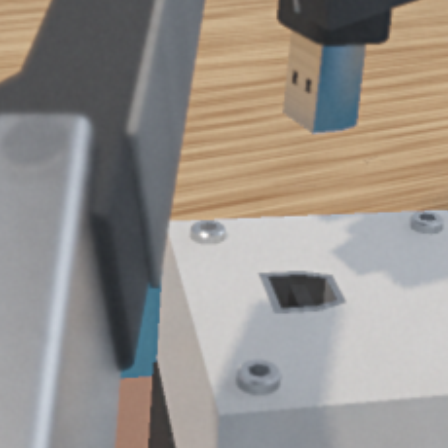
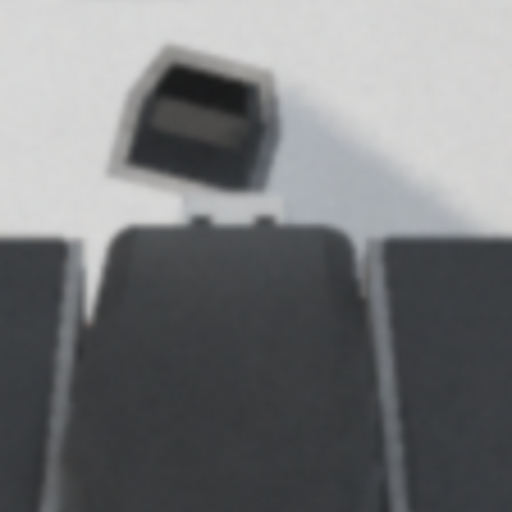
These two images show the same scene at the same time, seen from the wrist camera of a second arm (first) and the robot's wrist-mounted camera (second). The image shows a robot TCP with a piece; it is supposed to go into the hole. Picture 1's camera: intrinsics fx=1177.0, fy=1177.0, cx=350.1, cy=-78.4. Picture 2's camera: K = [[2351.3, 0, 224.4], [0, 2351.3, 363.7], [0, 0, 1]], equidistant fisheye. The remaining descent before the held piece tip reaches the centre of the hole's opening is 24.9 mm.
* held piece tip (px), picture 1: (321, 122)
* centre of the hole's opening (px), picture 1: (303, 290)
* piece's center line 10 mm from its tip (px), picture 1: (329, 47)
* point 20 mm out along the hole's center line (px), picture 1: (315, 151)
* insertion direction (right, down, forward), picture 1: [-0.09, 0.98, 0.19]
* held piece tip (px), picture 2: (234, 252)
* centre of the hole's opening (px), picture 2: (200, 126)
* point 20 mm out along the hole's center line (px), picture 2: (197, 216)
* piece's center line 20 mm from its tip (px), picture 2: (228, 366)
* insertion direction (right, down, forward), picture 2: [0.00, -0.36, 0.93]
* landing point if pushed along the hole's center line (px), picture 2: (232, 136)
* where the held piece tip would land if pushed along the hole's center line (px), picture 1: (306, 299)
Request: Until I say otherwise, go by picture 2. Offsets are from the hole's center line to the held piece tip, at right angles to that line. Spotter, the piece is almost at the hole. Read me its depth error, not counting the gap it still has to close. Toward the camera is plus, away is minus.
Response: -0.6 mm
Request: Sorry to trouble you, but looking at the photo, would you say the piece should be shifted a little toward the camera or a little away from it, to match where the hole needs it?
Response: toward
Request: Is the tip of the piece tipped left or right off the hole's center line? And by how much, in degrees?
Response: right, 1°
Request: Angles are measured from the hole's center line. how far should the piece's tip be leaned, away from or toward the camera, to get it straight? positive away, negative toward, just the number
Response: -2°
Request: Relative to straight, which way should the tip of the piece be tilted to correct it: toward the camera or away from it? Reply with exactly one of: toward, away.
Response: toward
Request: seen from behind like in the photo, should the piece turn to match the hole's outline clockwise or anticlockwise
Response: clockwise
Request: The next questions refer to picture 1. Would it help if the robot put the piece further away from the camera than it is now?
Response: Yes
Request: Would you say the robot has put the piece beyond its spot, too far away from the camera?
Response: No
